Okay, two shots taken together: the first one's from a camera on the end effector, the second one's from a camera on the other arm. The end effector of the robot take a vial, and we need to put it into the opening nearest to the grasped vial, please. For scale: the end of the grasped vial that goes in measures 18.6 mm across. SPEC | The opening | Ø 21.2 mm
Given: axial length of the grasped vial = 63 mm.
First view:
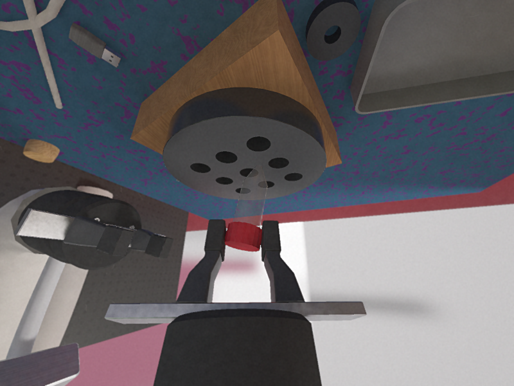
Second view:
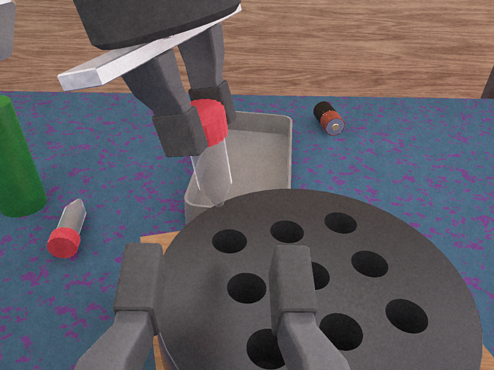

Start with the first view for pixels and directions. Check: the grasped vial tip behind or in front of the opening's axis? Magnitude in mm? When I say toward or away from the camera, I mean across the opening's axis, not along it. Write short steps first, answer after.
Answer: The first view: leading end at (259, 166), opening at (258, 144)
The second view: leading end at (219, 204), opening at (229, 240)
Let g be the gap along the axis, d the offset away from the first view's camera, and s the offset to the right in the first view
s ≈ 0.4 mm
In the first view it looks 16.7 mm out along the axis: 0.8 g + 0.6 d = 16.7
In the second view it looks -6.5 mm across the axis (right is positive): 0.95 d + 0.3 s = -6.5
Solving: g = 26.1 mm, d = -7.0 mm
=> In front, 7.0 mm
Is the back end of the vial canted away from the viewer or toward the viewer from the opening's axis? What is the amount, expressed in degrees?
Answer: Toward, 6 deg
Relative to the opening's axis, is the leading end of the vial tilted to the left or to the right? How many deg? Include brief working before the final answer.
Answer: Leading end at (259, 166)
50 mm back along its center line: (245, 227)
If it were straight, that would be at (259, 230)
The difference has a component of 13.3 px to the left
At about 1.49 px/mm, that's 13.3 / 1.49 = 8.9 mm
Its back end leans asin(8.9 / 50) = 10° that way, so its leading end points to the right
=> Right, 10 deg
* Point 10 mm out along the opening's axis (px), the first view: (258, 154)
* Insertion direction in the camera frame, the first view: [0.00, -0.92, 0.38]
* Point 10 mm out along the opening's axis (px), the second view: (229, 228)
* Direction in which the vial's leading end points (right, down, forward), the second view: [0.10, 0.72, 0.69]
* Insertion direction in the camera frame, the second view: [-0.05, 0.81, 0.58]
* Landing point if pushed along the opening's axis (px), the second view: (218, 237)
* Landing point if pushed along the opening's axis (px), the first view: (259, 139)
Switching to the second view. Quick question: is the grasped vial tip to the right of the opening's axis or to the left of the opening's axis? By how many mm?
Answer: Left, 6.4 mm
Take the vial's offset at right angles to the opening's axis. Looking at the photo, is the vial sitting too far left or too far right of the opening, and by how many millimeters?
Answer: Too far left, 6.4 mm
